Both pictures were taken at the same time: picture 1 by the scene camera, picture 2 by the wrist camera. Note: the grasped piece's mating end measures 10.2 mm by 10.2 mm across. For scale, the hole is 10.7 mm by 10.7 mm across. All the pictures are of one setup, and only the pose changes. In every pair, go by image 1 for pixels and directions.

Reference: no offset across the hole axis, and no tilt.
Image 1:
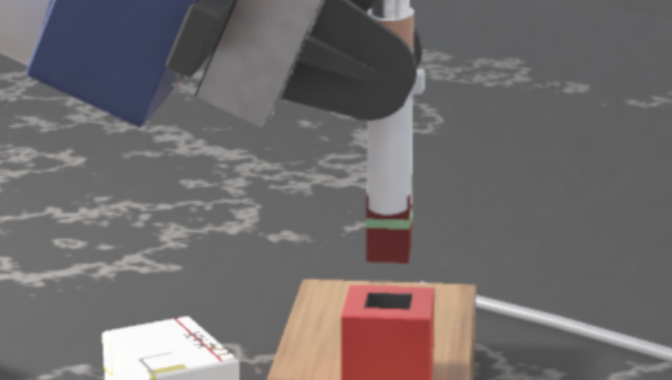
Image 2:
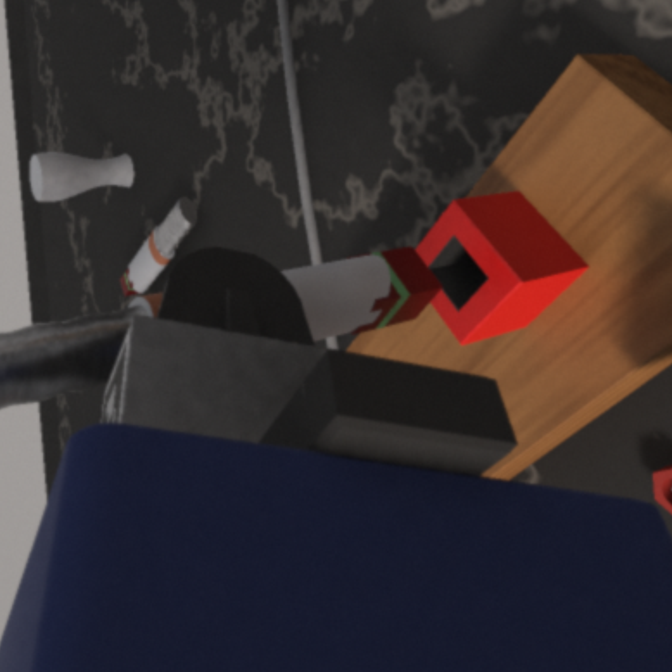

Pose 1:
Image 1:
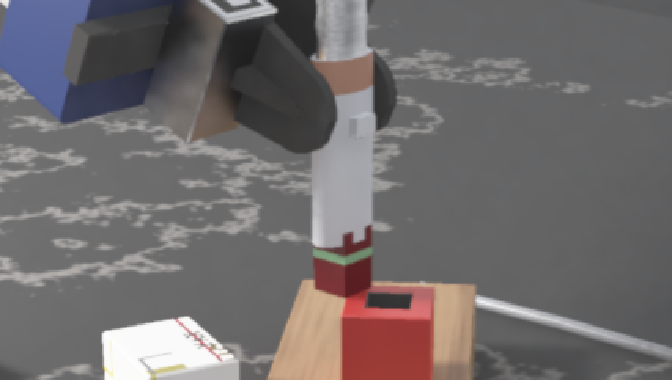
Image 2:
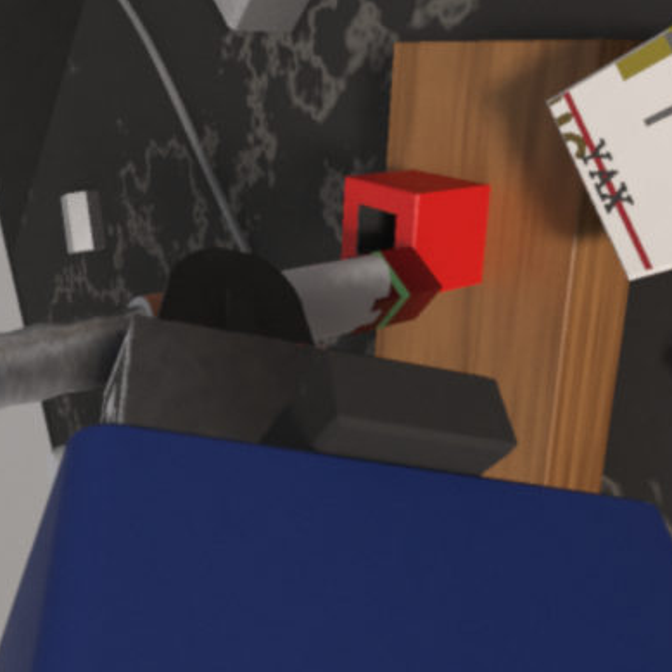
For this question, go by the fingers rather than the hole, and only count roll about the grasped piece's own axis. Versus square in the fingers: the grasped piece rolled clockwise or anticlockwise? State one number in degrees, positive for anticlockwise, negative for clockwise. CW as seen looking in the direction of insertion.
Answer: 0
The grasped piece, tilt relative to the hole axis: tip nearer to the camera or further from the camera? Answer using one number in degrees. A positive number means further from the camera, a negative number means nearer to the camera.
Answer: 0
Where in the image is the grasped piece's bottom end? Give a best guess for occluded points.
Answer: [343, 288]
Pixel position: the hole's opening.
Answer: [388, 300]
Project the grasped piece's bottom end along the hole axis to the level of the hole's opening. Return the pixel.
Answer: [343, 289]
